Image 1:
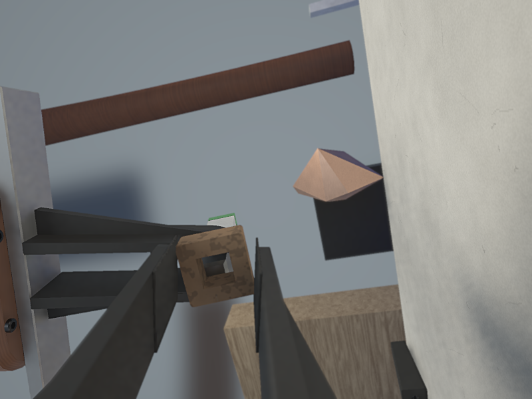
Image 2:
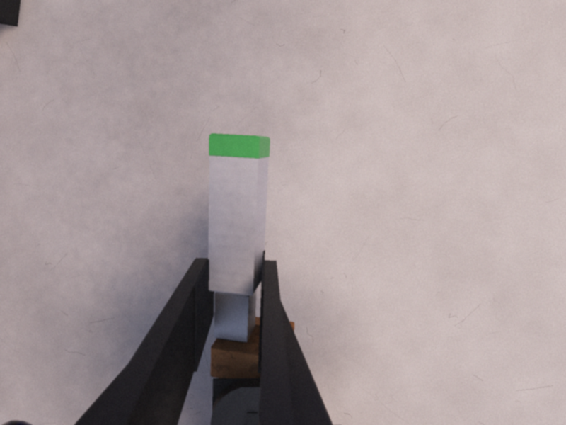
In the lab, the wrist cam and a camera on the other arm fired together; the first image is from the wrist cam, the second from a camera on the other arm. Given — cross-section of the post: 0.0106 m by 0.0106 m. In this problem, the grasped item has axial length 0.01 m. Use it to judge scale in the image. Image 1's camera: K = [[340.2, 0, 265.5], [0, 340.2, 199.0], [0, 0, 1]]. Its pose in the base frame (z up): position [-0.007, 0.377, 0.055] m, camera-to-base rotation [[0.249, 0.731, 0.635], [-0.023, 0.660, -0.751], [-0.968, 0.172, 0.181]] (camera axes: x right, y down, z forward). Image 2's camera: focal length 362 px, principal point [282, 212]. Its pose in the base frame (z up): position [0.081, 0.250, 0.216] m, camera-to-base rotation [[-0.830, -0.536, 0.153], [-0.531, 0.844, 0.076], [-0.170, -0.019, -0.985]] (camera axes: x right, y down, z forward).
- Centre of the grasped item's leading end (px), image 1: [218, 259]
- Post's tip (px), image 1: [214, 276]
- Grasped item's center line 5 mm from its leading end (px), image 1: [217, 265]
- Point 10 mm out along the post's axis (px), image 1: [212, 288]
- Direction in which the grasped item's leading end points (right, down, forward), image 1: [-0.06, -0.21, 0.98]
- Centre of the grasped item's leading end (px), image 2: [255, 333]
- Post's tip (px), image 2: [235, 334]
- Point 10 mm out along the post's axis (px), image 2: [234, 362]
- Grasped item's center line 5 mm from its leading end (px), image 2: [255, 347]
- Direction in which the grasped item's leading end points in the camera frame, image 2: [0.05, -0.98, -0.19]
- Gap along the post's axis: 0.2 mm
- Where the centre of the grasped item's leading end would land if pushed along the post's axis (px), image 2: [255, 332]
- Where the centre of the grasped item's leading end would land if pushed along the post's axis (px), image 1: [218, 259]
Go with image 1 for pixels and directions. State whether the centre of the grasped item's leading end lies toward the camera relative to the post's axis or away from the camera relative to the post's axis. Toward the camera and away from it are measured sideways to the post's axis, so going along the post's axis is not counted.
Toward
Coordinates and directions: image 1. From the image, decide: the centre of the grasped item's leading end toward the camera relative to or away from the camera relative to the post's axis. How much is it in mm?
Toward, 6.8 mm
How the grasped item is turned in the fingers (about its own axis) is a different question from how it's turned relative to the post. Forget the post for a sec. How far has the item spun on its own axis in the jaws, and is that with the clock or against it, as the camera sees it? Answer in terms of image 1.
13.9 degrees against the clock
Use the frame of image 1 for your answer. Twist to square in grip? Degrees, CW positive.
+13.9°
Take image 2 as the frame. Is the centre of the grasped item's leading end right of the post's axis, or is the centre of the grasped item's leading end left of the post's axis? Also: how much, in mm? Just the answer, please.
Right, 6.7 mm
